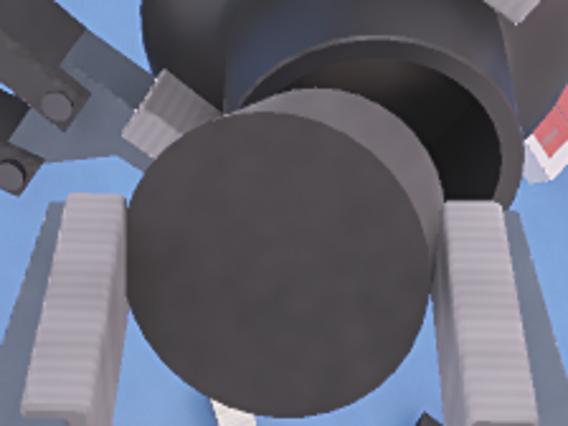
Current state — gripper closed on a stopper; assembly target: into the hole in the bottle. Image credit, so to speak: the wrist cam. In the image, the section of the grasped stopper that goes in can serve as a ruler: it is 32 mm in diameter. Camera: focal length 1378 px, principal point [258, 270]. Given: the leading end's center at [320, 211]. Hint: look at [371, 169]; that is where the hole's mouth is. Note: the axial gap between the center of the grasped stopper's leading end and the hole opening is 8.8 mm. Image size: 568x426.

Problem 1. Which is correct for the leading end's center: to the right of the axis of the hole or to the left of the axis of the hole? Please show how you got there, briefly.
Leading end at [320, 211], hole at [371, 169]
Gap along the axis ≈ 8.8 mm
Pushed straight in, it lands at [319, 168]
Its miss has a component of 51.2 px left
Scale that way ≈ 7.89 px/mm
Offset = 51.2 / 7.89 = 6.5 mm
Answer: left
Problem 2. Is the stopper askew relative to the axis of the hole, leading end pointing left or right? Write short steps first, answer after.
Leading end at [320, 211]
20 mm back along its center line: [281, 258]
If it were straight, that would be at [321, 322]
The difference has a component of 37.1 px left
At about 9.09 px/mm, that's 37.1 / 9.09 = 4.1 mm
Its back end leans asin(4.1 / 20) = 12° that way, so its leading end points right
Answer: right
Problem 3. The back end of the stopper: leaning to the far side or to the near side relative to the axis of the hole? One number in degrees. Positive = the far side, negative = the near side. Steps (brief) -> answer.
Leading end at [320, 211]
20 mm back along its center line: [281, 258]
If it were straight, that would be at [321, 322]
The difference has a component of 53.7 px to the near side
At about 6.83 px/mm, that's 53.7 / 6.83 = 7.9 mm
Its back end leans asin(7.9 / 20) = 23° that way, so its leading end points to the far side
Answer: -23
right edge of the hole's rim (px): [501, 164]
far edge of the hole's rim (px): [372, 267]
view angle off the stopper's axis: 19°
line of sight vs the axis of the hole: 36°
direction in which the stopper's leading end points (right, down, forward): [0.26, -0.29, 0.92]
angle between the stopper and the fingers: 26°
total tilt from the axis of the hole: 26°
